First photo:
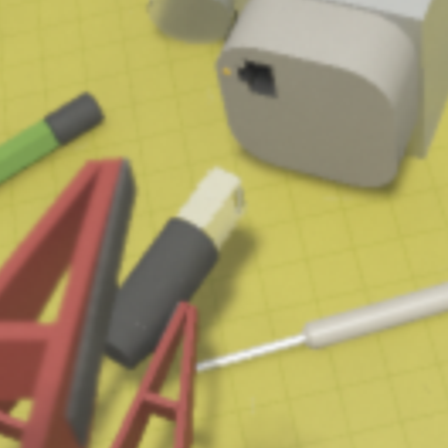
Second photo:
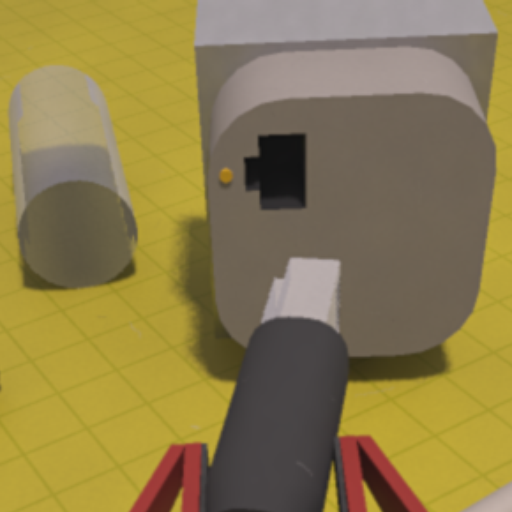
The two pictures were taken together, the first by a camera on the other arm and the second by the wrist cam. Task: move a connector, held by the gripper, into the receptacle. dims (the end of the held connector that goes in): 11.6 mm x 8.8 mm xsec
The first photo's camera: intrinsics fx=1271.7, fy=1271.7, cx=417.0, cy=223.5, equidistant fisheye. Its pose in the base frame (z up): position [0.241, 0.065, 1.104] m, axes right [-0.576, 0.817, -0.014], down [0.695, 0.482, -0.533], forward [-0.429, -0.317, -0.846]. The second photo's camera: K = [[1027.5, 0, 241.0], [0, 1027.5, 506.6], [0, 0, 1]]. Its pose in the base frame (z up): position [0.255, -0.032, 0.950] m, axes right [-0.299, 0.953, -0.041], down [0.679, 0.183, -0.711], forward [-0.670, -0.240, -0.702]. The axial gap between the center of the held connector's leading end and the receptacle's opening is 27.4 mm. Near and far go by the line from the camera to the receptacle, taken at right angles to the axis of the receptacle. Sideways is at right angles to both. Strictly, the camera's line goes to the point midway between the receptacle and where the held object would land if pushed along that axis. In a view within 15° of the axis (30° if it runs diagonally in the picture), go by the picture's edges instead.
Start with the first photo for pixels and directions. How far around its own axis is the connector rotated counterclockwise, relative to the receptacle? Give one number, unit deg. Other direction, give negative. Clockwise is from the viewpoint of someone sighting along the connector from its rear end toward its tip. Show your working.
Across its tip, its midline runs from (216, 179) to (248, 194)
Matched to the receptacle, that would run from (215, 179) to (248, 194)
So it's rolled about 1° counterclockwise
Answer: 1
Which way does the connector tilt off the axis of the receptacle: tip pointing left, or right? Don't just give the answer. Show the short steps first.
Tip at (232, 186)
30 mm back along its center line: (156, 291)
If it were straight, that would be at (179, 300)
The difference has a component of 24.7 px left
At about 4.71 px/mm, that's 24.7 / 4.71 = 5.2 mm
Its rear end leans asin(5.2 / 30) = 10° that way, so its tip points right
Answer: Right
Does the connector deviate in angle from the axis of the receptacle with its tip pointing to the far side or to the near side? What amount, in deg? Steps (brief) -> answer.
If it were straight, the connector would be seen about 61° from end-on
It's seen about 66° from end-on
Its rear end leans 66 - 61 = 5° to the far side, so its tip points to the near side
Answer: 5 degrees to the near side
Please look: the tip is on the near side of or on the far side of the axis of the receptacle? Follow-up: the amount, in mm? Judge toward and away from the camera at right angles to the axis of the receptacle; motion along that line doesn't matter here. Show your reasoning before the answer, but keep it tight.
The first photo: tip at (232, 186), receptacle at (260, 79)
The second photo: tip at (315, 295), receptacle at (282, 172)
Let g be the gap along the axis, d the offset away from the first photo's camera, and s the offset to the right in the first photo
s ≈ 4.8 mm
In the first photo it looks 24.2 mm out along the axis: 0.83 g + 0.55 d - 0.01 s = 24.2
In the second photo it looks 16.1 mm out along the axis: 0.45 g + 0.81 d + 0.37 s = 16.1
Solving: g = 27.7 mm, d = 2.3 mm
Answer: 2.3 mm to the far side
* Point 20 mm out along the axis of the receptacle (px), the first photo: (227, 146)
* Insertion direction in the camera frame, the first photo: [0.30, -0.81, 0.51]
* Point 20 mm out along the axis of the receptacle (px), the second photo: (287, 241)
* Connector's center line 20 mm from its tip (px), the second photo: (292, 387)
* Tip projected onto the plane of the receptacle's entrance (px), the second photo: (305, 196)
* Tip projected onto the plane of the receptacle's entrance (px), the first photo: (276, 93)
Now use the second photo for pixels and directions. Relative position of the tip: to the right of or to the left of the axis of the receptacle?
Right
